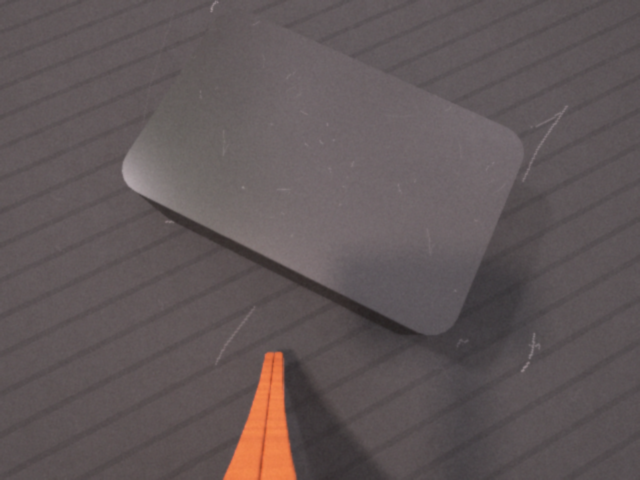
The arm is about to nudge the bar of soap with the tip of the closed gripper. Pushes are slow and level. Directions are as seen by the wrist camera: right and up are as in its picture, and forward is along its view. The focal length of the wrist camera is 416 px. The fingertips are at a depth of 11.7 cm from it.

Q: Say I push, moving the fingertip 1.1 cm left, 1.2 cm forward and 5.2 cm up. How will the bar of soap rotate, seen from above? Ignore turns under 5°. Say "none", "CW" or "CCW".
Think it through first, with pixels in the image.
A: The push goes from (275, 357) to (242, 179).
In the image, it goes mostly up.
The center of mass is at (324, 177). Projected to the push's height, it's at (323, 185).
The push's line passes left of the center of mass.
Pushing up, left of the center of mass, turns it clockwise.
Answer: CW
